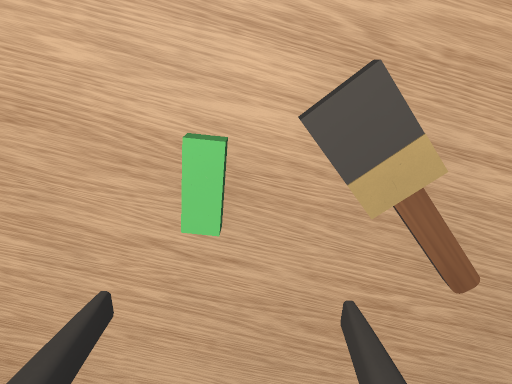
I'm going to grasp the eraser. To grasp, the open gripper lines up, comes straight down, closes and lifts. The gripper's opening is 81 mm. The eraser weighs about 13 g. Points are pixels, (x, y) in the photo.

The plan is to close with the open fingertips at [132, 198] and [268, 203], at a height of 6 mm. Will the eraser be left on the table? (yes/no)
no
